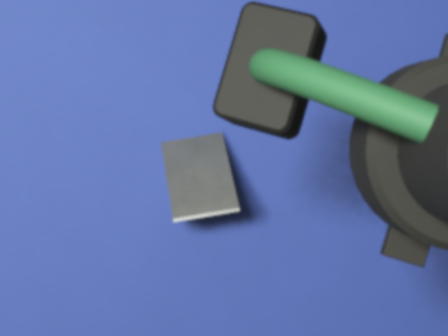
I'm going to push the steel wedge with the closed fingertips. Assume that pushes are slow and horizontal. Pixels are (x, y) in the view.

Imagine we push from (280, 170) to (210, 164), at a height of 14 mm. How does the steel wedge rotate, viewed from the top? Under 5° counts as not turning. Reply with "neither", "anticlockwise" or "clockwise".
anticlockwise
